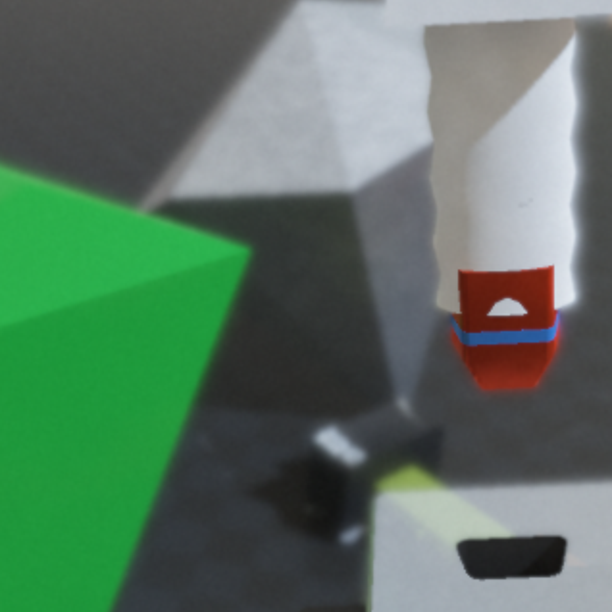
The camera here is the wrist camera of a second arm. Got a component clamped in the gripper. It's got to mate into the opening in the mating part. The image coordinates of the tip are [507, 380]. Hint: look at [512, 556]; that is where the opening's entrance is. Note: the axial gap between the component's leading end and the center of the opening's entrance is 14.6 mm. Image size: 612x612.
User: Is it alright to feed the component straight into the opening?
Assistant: Yes. It's lined up and straight, so guide it straight in.
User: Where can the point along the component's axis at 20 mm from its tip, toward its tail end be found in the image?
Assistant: [500, 83]
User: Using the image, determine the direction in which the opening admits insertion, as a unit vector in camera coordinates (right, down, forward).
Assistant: [0.05, 0.89, 0.45]
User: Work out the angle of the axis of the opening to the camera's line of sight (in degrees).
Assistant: 50 degrees
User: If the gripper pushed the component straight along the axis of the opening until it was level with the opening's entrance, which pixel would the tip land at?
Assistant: [511, 558]
